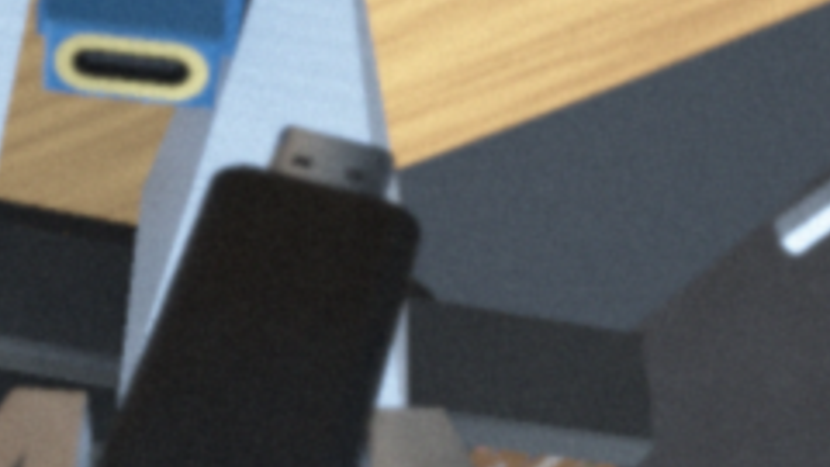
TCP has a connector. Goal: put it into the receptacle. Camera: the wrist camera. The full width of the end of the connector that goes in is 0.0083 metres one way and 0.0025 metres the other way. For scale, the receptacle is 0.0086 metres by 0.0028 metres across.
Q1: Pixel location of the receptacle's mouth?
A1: (131, 67)
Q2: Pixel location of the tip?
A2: (337, 146)
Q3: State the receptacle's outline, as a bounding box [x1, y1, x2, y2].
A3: [71, 47, 191, 87]
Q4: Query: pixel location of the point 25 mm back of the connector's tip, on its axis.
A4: (238, 446)
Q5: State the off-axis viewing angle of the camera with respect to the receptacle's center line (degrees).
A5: 39°
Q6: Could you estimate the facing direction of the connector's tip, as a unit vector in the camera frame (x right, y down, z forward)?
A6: [0.31, -0.65, 0.69]
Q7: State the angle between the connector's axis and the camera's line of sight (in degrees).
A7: 47°
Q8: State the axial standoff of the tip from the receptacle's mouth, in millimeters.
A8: 6 mm
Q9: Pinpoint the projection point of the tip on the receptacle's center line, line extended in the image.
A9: (124, 119)
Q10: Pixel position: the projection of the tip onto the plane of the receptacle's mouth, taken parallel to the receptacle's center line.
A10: (336, 93)
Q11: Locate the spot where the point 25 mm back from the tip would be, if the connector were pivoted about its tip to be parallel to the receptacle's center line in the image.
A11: (344, 436)
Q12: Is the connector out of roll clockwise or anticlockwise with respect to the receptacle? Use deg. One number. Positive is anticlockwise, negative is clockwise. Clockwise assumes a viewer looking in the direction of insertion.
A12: 2
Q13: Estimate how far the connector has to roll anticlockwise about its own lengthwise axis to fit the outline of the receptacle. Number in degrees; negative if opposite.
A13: -2
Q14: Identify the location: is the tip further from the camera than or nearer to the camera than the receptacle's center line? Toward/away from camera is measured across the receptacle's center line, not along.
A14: Further
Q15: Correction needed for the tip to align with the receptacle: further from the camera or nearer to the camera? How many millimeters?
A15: Nearer, 1 mm
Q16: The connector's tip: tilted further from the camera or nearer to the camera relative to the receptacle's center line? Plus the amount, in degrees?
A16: Nearer, 6°
